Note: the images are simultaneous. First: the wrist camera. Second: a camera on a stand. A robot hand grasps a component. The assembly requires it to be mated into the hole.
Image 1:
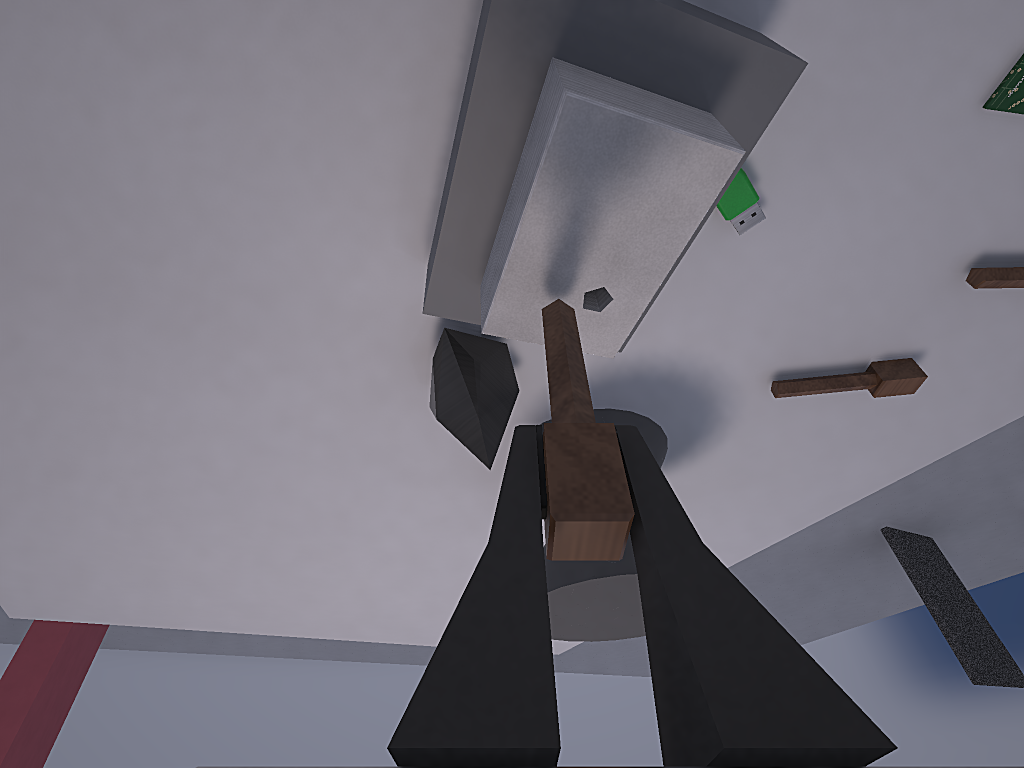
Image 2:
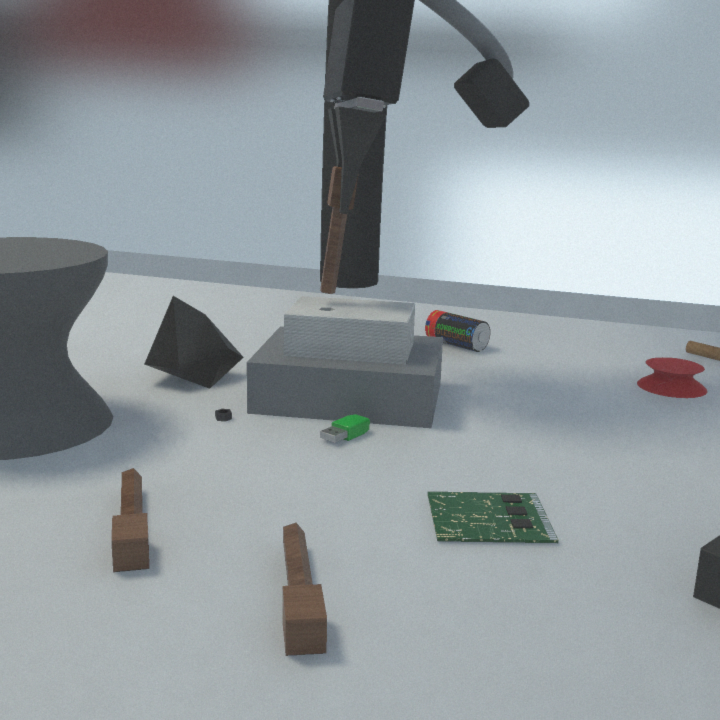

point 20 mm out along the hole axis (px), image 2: [327, 279]
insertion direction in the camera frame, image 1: [-0.06, -0.74, 0.67]
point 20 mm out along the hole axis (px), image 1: [608, 340]
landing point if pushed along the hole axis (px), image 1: [554, 297]
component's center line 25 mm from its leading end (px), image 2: [332, 256]
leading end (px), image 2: [327, 292]
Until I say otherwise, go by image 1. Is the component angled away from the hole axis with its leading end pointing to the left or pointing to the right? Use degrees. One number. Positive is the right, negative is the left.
1
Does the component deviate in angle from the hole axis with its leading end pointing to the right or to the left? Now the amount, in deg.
1° right
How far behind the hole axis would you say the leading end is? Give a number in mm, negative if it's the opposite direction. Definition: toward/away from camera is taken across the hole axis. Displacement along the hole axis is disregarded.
-5.6
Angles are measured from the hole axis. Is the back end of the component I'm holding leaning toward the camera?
Yes.
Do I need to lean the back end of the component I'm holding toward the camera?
No.
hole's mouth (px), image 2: [326, 309]
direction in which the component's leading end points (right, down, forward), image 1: [0.00, -0.64, 0.77]
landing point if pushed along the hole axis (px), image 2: [326, 304]
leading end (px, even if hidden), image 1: [557, 312]
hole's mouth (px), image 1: [597, 300]
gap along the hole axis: 7.9 mm
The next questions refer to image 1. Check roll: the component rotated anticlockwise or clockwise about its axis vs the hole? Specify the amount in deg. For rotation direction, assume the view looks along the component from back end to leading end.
17° anticlockwise
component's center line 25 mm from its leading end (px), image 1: [563, 358]
